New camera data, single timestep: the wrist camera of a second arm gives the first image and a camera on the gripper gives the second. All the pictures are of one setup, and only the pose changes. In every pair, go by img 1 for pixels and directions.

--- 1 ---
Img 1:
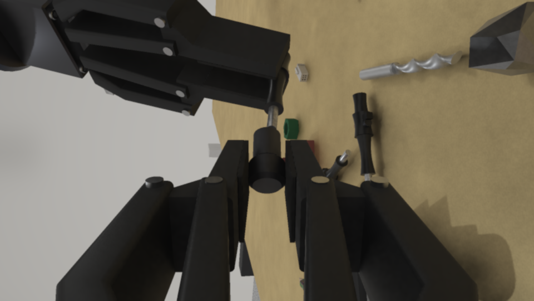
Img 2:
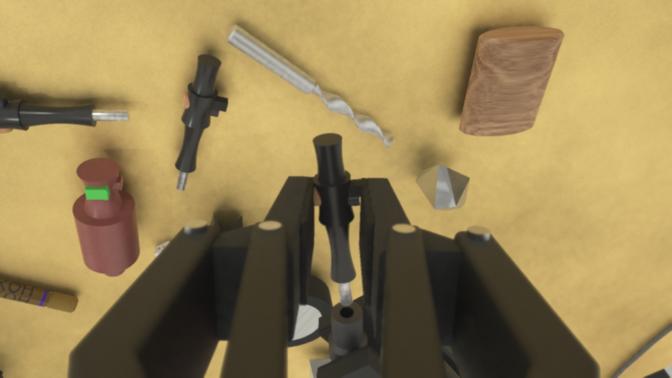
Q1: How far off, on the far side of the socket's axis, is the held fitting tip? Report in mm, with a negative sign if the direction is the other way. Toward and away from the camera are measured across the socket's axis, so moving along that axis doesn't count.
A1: 0.0

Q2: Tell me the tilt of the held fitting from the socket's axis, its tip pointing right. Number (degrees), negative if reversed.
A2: -5
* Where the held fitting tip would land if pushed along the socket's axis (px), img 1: (271, 135)
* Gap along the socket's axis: 3.1 mm

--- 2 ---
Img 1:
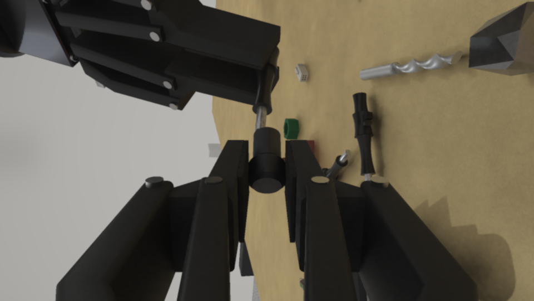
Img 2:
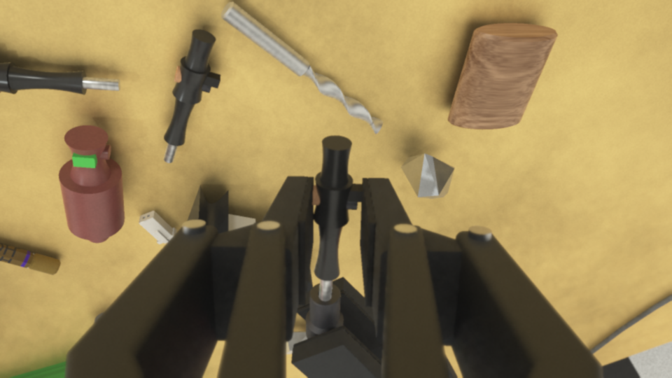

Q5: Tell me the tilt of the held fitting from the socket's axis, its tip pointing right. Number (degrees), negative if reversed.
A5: -4
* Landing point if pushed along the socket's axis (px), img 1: (259, 135)
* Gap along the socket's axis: 1.9 mm
